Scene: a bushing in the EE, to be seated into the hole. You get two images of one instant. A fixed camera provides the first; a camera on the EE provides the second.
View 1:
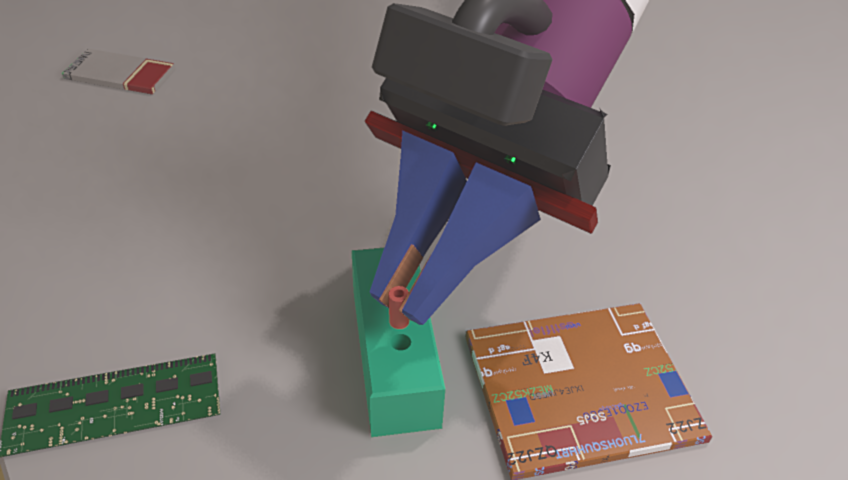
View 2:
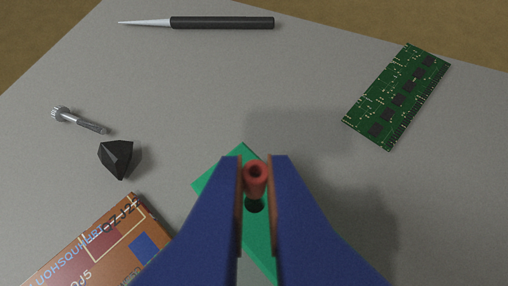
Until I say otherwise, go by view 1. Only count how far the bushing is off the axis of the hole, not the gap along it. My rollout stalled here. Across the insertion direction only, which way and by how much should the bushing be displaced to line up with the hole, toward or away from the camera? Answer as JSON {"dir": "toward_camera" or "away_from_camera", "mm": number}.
{"dir": "away_from_camera", "mm": 1}
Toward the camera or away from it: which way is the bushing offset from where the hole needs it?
Toward
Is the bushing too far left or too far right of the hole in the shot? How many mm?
Left, 1 mm
